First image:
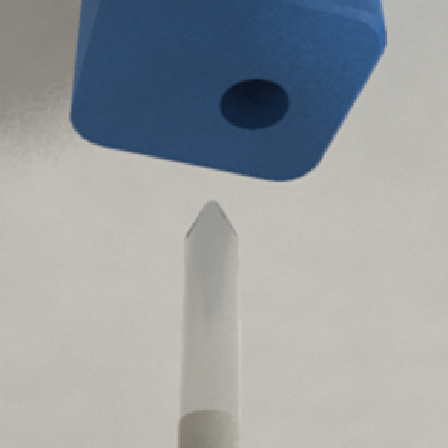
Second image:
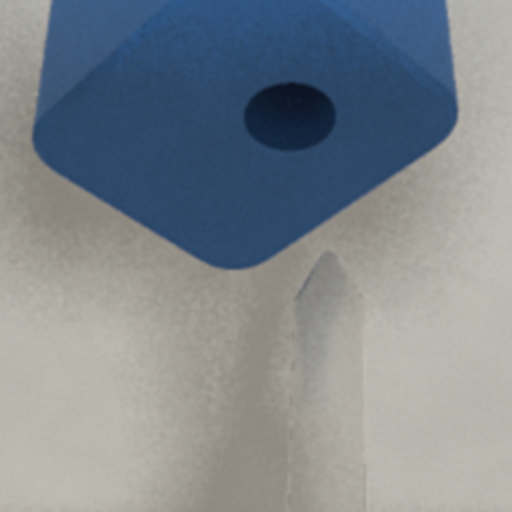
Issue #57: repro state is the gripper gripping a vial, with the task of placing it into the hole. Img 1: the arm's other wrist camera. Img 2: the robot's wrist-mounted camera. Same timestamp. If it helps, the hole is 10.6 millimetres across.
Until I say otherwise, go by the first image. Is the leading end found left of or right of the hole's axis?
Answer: left
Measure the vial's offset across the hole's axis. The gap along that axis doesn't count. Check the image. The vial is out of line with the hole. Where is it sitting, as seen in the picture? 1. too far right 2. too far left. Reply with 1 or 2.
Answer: 2
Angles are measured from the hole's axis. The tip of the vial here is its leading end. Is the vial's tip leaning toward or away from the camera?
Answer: It's leaning away from the camera.
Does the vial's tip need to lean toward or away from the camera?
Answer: It needs to lean toward the camera.
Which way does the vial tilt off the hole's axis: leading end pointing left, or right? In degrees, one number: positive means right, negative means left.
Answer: 1
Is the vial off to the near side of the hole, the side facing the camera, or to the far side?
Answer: far
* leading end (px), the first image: [212, 204]
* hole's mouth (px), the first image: [254, 104]
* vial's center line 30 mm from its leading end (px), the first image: [210, 370]
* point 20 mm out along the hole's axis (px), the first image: [259, 205]
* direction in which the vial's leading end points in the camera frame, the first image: [0.05, -0.80, 0.60]
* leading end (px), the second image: [329, 256]
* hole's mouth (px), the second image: [290, 117]
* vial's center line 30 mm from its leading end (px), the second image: [327, 481]
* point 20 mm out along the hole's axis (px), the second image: [291, 250]
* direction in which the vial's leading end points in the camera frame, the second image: [0.04, -0.83, 0.56]
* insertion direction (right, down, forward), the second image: [0.01, -0.83, 0.56]
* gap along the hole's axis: 12.6 mm
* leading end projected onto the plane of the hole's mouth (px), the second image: [327, 177]
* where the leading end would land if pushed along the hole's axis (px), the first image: [211, 144]
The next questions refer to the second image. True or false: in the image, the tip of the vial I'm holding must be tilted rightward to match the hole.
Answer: False
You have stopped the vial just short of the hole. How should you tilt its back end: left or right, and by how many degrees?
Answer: Right, 2°
